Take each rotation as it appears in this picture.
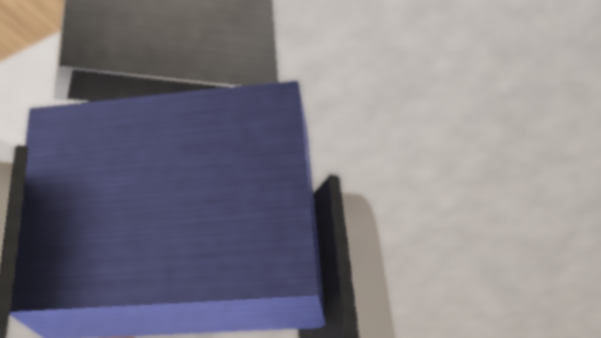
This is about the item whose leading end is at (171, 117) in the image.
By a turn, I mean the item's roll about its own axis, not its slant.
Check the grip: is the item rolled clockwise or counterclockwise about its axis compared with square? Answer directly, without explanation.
counterclockwise
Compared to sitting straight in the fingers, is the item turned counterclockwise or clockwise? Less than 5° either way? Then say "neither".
counterclockwise
